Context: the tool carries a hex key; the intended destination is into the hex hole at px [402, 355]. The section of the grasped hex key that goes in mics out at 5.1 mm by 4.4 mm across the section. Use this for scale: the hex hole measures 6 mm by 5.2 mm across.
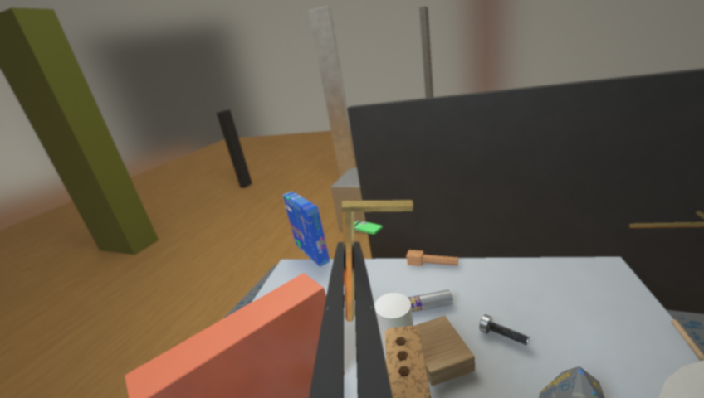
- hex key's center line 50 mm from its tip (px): (348, 253)
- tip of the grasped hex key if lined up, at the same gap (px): (401, 346)
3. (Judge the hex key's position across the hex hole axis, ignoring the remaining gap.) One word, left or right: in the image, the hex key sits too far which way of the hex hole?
left
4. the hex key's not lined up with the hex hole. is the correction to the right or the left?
to the right
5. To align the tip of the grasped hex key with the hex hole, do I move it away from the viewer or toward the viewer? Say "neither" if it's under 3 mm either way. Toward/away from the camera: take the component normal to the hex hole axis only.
toward
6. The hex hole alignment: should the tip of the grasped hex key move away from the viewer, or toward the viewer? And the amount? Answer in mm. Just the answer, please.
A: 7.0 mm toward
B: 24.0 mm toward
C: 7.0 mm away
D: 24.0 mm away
B
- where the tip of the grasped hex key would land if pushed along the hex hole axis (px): (351, 327)
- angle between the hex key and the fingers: 90.0°
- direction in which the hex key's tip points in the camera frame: [0.00, 0.82, 0.57]
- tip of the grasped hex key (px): (349, 318)
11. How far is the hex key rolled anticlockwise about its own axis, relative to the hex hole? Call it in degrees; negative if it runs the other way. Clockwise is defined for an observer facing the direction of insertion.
2.6
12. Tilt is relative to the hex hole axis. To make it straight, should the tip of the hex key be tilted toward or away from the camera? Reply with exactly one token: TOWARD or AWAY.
TOWARD
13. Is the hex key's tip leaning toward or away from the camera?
It's leaning away from the camera.
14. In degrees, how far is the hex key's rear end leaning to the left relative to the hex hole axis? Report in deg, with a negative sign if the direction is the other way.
-8.4
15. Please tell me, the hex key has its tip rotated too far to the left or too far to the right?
Too far to the left.
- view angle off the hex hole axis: 35.9°
